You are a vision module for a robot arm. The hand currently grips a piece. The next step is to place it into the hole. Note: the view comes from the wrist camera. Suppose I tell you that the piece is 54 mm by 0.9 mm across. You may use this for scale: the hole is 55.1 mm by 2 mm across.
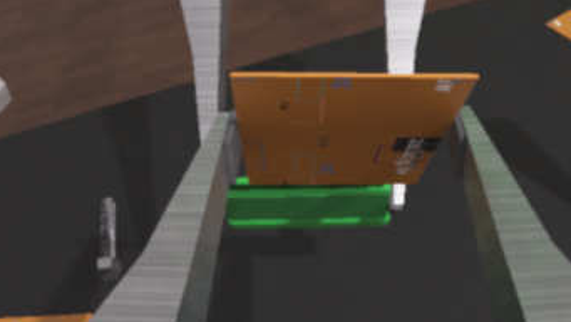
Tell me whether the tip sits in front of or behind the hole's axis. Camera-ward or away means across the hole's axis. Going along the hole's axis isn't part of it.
in front
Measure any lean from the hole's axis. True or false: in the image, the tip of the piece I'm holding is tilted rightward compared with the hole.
False
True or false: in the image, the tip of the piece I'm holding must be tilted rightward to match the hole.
True
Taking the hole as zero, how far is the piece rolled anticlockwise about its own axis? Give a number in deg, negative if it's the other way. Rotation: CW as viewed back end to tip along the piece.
0
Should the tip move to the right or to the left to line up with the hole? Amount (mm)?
left, 10.1 mm
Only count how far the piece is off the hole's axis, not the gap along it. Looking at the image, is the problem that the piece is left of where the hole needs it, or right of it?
It's right of it.
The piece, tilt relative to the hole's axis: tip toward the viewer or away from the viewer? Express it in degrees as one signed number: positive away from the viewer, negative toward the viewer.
1
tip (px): (332, 183)
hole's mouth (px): (302, 185)
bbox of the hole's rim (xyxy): [224, 181, 381, 189]
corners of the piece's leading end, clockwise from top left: (253, 181), (411, 181), (411, 184), (253, 184)
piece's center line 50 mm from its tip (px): (344, 131)
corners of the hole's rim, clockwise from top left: (224, 184), (381, 181), (381, 186), (224, 189)
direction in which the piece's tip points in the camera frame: [-0.06, 0.40, 0.91]
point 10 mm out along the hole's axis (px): (300, 177)
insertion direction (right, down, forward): [0.02, 0.40, 0.92]
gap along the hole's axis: 14.7 mm
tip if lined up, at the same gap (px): (299, 173)
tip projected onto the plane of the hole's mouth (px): (333, 195)
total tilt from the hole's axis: 5°
